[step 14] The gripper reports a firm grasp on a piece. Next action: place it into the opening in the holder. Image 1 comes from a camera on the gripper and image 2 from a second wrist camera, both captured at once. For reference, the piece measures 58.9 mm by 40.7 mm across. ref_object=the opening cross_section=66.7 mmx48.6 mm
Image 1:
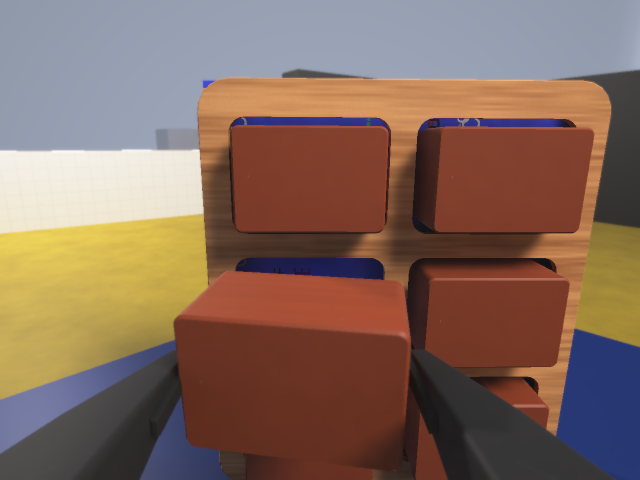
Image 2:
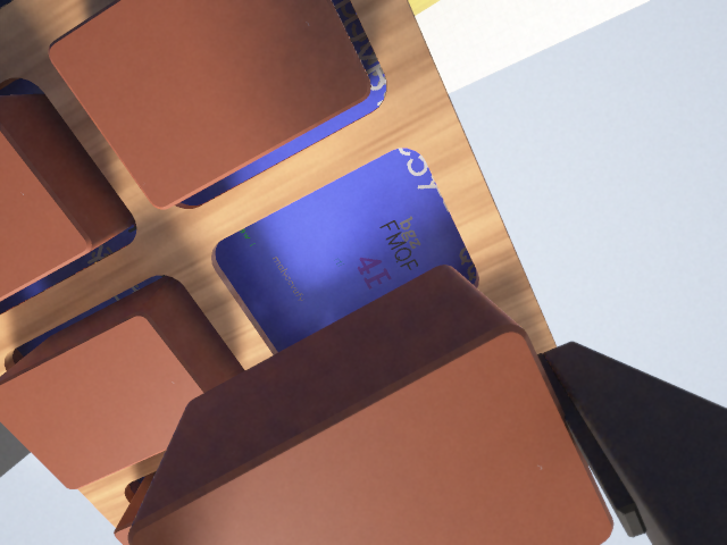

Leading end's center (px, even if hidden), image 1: (310, 332)
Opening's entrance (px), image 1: (309, 309)
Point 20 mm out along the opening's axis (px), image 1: (309, 329)
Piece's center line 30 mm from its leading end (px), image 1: (290, 390)
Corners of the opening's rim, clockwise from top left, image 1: (233, 257), (385, 257), (380, 356), (238, 357)
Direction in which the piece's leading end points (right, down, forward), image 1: [0.15, -0.28, 0.95]
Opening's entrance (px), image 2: (346, 271)
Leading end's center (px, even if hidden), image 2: (363, 412)
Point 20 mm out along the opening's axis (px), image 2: (342, 300)
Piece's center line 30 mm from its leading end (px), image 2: (386, 523)
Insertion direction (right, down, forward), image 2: [0.00, -0.38, 0.93]
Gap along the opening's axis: 48.3 mm
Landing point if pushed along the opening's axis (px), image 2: (366, 307)
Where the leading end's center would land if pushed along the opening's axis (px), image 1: (310, 282)
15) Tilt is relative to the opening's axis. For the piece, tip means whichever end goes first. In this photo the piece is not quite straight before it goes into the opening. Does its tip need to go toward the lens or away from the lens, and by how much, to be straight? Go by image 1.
Away from the lens, 3°
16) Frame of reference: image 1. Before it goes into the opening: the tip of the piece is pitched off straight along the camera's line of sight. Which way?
Toward the lens
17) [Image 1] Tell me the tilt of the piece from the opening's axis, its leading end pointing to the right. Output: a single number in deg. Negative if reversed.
9
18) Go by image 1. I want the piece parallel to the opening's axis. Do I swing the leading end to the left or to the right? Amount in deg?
Left, 9°
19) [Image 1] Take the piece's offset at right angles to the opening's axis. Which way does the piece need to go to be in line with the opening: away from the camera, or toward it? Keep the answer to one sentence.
It needs to go away from the camera.
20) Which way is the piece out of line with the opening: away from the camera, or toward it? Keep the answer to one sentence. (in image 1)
It is out of line toward the camera.
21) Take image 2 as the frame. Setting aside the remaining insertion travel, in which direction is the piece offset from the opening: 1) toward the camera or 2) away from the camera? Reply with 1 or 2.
2
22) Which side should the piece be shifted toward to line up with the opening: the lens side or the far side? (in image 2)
the lens side
